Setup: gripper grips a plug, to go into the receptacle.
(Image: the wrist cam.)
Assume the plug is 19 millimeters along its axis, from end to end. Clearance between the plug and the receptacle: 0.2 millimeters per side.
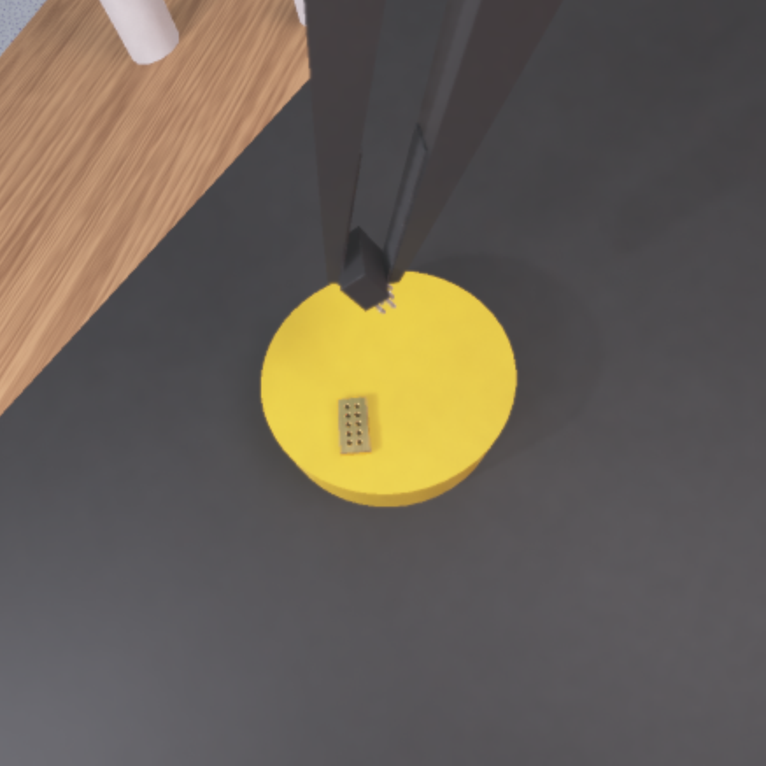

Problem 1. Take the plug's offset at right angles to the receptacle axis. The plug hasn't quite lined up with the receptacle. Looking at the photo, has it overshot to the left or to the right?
It has overshot to the right.

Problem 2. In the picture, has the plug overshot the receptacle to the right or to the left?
It has overshot to the right.

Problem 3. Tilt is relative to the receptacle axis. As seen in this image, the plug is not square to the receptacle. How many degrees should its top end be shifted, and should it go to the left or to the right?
30 degrees, to the right

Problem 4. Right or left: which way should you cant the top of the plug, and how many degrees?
Right, 30 degrees

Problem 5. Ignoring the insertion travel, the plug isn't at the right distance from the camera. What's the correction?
Bring it closer to the camera.

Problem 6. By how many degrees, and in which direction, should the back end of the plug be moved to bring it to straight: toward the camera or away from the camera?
6°, toward the camera

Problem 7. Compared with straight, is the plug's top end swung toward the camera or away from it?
The top end is swung away from the camera.
